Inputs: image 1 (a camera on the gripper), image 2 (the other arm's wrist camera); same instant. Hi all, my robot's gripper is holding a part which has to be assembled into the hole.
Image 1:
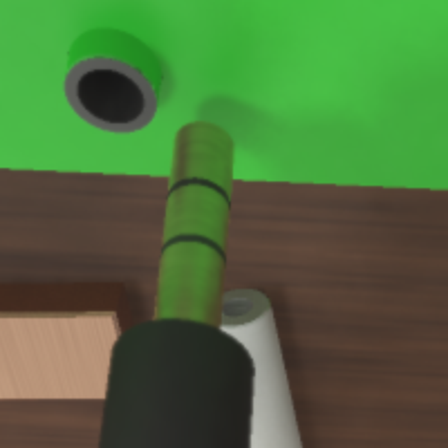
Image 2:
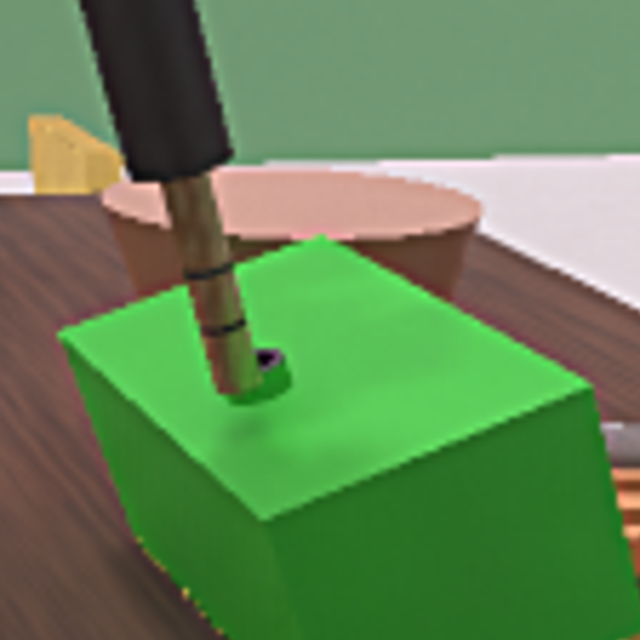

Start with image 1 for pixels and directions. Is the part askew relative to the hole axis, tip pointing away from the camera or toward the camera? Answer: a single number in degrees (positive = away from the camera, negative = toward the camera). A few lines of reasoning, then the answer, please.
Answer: If it were straight, the part would be seen about 44° from end-on
It's seen about 41° from end-on
Its rear end leans 44 - 41 = 3° toward the camera, so its tip points away from the camera
So: 3
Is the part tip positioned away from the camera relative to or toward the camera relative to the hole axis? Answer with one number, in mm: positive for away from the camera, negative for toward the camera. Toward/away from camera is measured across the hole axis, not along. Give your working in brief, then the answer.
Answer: Image 1: tip at (204, 140), hole at (110, 96)
Image 2: tip at (240, 390), hole at (251, 363)
Let g be the gap along the axis, d the offset away from image 1's camera, and s the offset to the right in image 1
s ≈ 9.9 mm
In image 1 it looks 1.5 mm out along the axis: 0.69 g + 0.72 d - 0.04 s = 1.5
In image 2 it looks -2.5 mm across the axis (right is positive): -1.0 d - 0.01 s = -2.5
Solving: g = 0.2 mm, d = 2.4 mm
So: 2.4
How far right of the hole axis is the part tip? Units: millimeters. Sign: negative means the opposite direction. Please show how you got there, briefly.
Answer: Tip at (204, 140), hole at (110, 96)
Gap along the axis ≈ 0.3 mm
Pushed straight in, it lands at (205, 138)
Its miss has a component of 99.5 px right
Scale that way ≈ 10.02 px/mm
Offset = 99.5 / 10.02 = 9.9 mm
So: 9.9
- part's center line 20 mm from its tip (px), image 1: (191, 284)
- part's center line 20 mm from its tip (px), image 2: (201, 243)
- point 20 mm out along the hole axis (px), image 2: (205, 221)
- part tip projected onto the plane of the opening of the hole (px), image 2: (241, 392)
